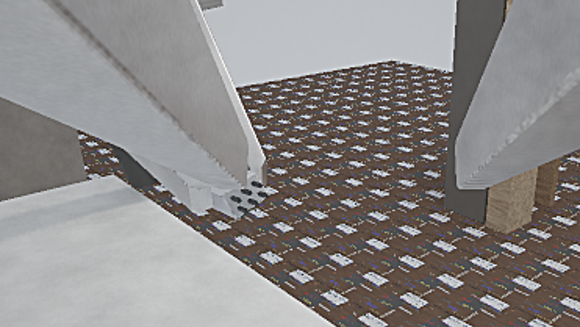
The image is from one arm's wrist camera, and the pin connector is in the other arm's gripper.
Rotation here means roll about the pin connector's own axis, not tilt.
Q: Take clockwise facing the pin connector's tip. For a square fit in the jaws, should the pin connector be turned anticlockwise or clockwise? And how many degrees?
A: Clockwise, 15 deg
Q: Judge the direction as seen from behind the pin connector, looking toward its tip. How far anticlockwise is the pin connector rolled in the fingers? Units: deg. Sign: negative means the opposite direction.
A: -15
